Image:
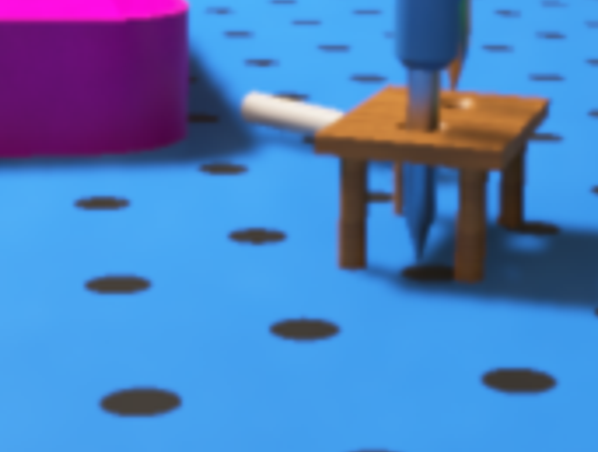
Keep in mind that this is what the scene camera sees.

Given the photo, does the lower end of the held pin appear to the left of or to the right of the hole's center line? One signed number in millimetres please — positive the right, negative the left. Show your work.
Tip at (453, 90), hole at (451, 103)
Gap along the axis ≈ 2.2 mm
Pushed straight in, it lands at (452, 102)
Its miss has a component of 1.1 px to the right
Scale that way ≈ 5.45 px/mm
Offset = 1.1 / 5.45 = 0.2 mm
Final answer: 0.2
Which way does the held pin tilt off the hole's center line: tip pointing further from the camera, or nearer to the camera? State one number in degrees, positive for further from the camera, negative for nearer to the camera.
-1
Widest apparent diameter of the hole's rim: 38 px
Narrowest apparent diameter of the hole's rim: 7 px
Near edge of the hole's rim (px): (451, 106)
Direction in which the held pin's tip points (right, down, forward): [-0.04, 0.98, 0.20]
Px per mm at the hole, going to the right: 5.5
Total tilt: 1°
